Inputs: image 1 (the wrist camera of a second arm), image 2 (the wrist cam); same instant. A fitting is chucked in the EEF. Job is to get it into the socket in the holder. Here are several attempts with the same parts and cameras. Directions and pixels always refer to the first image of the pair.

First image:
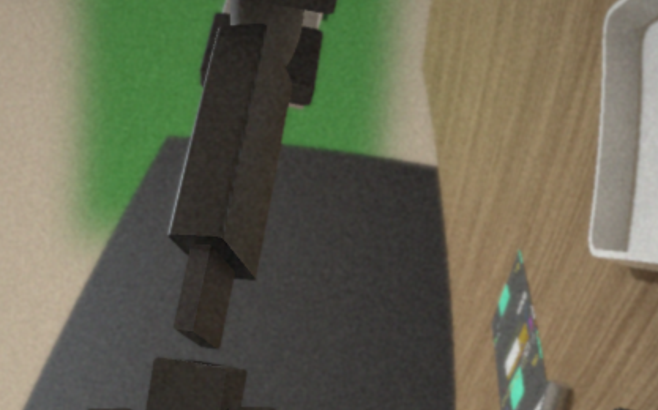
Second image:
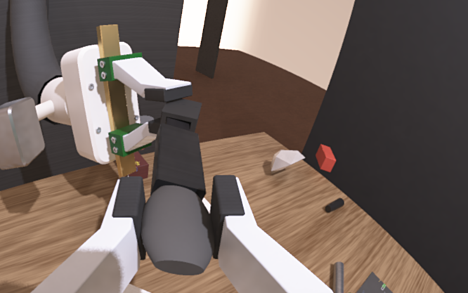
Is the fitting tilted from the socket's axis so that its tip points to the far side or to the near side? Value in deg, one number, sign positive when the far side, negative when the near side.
-10
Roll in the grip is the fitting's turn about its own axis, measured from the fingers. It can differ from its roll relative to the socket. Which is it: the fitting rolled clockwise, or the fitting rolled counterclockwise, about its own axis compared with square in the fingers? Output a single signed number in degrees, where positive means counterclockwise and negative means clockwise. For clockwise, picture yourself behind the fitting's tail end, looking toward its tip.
-20
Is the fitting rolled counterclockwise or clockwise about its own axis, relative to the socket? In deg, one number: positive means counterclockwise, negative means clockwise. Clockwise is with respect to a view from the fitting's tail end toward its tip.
-10
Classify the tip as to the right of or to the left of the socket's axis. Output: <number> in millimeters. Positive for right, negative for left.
-1.8
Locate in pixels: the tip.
(197, 339)
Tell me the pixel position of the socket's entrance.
(205, 363)
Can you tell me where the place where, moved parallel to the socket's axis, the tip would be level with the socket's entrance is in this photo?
(193, 361)
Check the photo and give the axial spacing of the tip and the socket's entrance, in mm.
3.4 mm

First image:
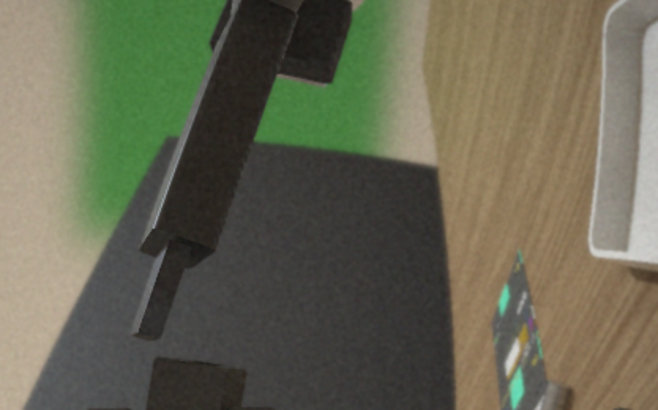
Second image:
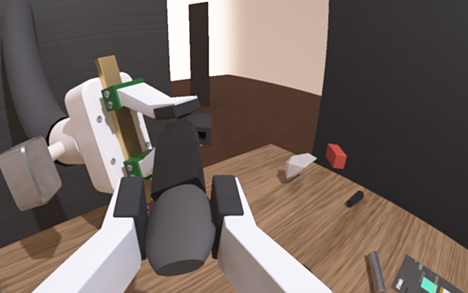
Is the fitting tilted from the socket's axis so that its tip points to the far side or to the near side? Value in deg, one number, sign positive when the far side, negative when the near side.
-5
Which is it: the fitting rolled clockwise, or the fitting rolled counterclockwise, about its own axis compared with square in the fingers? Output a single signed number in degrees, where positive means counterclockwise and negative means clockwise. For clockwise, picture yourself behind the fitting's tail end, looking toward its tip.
25
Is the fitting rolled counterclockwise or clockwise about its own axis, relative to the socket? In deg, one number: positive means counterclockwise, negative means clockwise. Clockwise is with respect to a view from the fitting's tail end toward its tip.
25
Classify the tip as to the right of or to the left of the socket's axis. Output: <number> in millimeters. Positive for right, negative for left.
-9.9
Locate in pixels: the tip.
(144, 337)
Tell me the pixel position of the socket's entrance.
(205, 363)
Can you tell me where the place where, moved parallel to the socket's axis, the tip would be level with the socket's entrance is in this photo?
(141, 353)
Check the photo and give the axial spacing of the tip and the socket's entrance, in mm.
2.5 mm

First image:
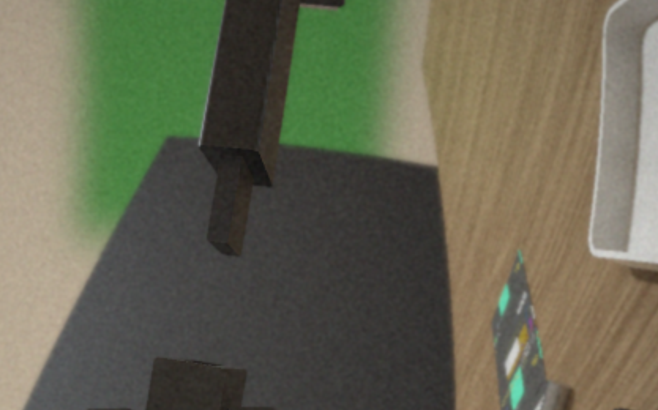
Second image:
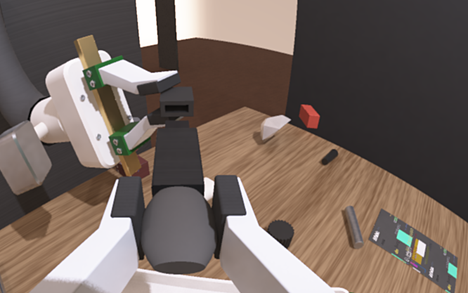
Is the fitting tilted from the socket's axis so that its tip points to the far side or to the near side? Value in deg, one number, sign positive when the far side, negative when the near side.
0
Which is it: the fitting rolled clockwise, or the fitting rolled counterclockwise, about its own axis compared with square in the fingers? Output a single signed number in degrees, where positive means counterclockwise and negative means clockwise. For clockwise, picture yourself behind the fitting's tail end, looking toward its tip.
0
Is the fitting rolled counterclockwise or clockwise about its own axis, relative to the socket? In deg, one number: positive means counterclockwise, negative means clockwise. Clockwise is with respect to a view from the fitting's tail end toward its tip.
0
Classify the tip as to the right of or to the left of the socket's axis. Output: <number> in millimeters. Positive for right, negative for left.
0.0
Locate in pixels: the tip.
(224, 249)
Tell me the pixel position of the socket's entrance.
(205, 363)
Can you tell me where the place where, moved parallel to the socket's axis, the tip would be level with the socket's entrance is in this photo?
(205, 363)
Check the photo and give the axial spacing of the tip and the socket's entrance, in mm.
18.5 mm

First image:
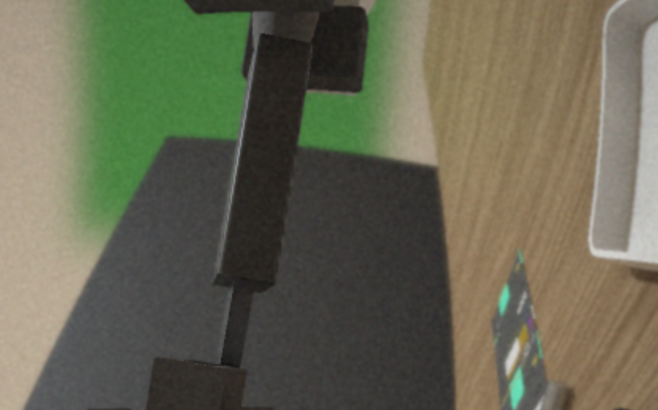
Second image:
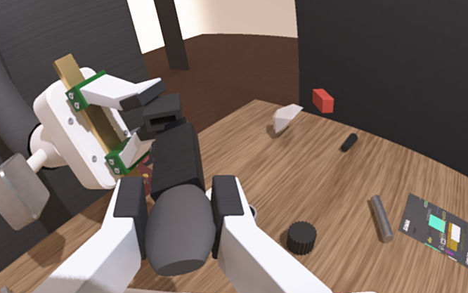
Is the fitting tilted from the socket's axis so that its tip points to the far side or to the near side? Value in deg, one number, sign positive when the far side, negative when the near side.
0
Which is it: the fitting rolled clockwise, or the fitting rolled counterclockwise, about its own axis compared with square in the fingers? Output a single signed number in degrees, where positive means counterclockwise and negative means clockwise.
24
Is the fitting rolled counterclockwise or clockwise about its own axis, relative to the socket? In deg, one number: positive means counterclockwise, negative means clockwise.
15
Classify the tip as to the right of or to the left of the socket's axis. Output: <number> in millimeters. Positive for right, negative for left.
3.6
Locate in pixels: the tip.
(227, 364)
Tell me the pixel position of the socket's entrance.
(205, 363)
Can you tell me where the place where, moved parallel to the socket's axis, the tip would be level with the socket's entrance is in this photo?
(227, 365)
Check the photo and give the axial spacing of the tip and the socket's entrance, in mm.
0.2 mm

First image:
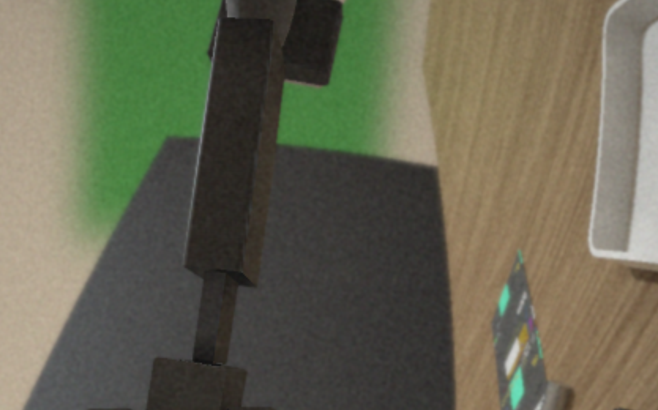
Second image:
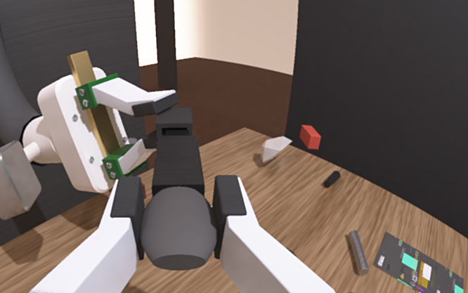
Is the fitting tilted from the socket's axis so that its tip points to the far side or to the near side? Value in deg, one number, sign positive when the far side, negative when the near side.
0
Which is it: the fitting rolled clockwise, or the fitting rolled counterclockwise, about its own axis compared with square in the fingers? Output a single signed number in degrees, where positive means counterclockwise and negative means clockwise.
0
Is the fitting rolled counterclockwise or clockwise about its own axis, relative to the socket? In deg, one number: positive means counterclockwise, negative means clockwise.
1
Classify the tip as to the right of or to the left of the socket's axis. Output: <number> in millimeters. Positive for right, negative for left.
0.8
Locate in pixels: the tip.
(210, 362)
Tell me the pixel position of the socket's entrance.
(205, 363)
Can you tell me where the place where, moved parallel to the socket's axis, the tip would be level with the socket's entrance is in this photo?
(210, 363)
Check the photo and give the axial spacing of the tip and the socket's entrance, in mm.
0.2 mm

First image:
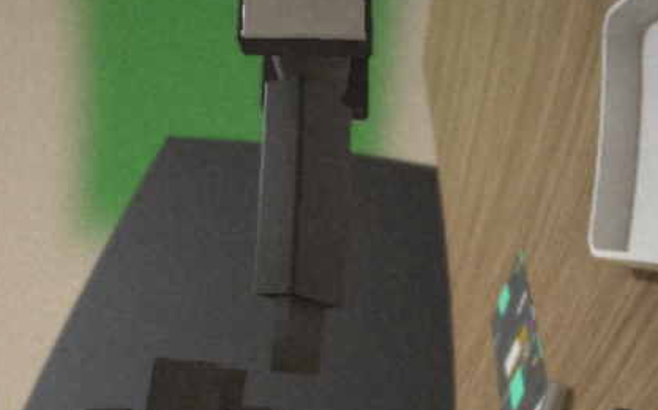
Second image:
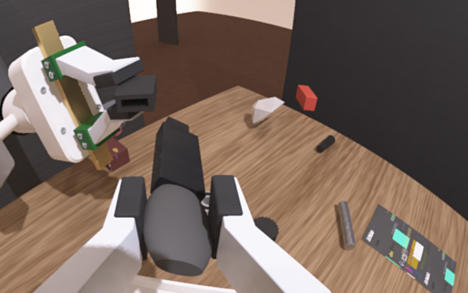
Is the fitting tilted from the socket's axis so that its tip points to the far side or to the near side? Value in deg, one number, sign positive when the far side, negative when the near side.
-1
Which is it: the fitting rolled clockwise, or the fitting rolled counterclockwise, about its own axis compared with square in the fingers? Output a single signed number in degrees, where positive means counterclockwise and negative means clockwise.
-28
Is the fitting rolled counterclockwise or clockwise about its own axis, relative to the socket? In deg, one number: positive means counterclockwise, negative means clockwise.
-28
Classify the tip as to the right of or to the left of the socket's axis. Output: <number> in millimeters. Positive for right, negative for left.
15.6
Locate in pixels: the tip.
(295, 373)
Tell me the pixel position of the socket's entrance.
(205, 363)
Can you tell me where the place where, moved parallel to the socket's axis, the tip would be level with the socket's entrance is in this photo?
(294, 376)
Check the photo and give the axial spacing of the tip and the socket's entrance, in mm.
0.5 mm
